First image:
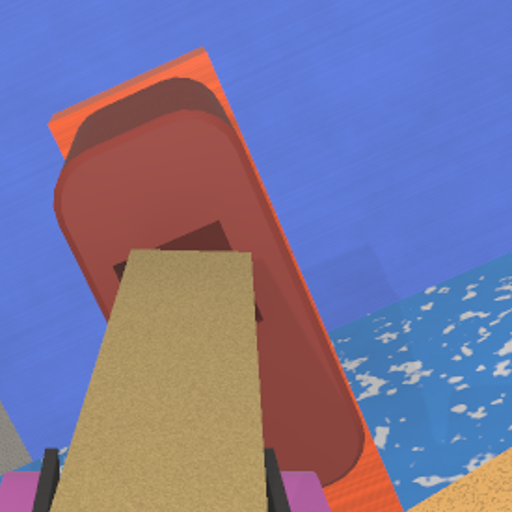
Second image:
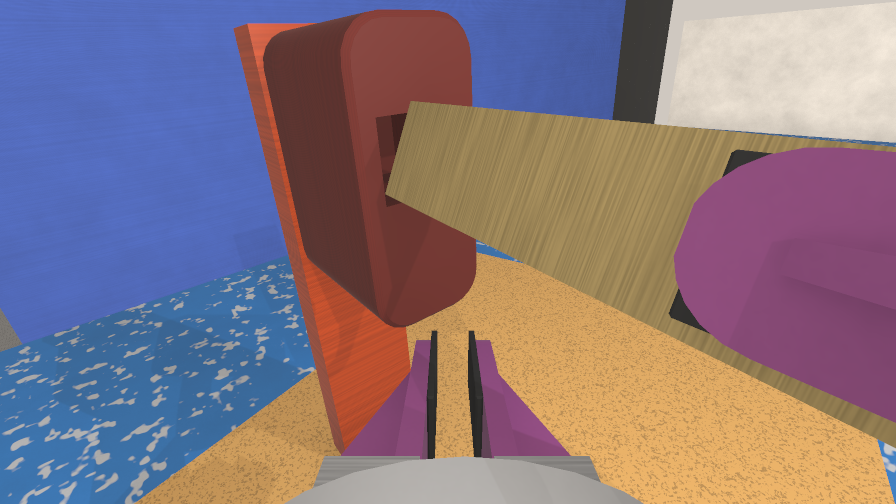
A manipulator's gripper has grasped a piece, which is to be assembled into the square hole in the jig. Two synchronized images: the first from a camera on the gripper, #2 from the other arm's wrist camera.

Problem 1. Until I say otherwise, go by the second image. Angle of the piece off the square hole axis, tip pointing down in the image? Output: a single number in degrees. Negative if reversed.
-2
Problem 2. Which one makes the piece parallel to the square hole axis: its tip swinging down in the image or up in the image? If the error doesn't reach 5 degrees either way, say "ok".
ok
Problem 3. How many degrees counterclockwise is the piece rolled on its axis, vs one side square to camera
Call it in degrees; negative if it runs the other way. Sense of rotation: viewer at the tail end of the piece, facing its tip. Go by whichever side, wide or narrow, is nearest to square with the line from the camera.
-1
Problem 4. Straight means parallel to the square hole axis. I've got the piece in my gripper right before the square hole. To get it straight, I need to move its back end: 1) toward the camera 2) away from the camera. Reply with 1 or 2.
2
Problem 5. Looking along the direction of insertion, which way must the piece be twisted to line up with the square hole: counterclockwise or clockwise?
counterclockwise
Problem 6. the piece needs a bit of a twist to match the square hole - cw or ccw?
ccw
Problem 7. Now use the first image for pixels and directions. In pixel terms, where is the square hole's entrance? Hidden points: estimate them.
(188, 293)
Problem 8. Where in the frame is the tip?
(190, 306)
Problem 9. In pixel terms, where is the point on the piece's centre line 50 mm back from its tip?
(176, 430)
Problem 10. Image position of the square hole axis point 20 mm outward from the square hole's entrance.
(193, 328)
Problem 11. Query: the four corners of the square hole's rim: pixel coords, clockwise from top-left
(112, 266), (218, 219), (263, 320), (159, 364)
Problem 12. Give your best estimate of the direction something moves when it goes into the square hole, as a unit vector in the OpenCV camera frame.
[0.00, -0.29, 0.96]
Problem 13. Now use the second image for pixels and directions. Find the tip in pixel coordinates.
(435, 160)
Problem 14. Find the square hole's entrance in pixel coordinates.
(418, 156)
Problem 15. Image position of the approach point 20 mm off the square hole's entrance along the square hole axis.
(467, 168)
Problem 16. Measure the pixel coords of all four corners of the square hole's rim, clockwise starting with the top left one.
(375, 117), (449, 106), (453, 188), (386, 207)
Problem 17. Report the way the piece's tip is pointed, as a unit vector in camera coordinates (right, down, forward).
[-0.55, -0.33, 0.77]
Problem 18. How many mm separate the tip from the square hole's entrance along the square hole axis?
7.8 mm
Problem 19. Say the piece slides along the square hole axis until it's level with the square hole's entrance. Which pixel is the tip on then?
(417, 156)
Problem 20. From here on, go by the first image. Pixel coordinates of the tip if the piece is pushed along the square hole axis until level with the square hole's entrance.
(188, 293)
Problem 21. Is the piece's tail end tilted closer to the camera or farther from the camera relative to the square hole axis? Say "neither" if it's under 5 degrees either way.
neither
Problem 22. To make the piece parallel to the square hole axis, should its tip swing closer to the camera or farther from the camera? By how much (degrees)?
farther, 1 degree
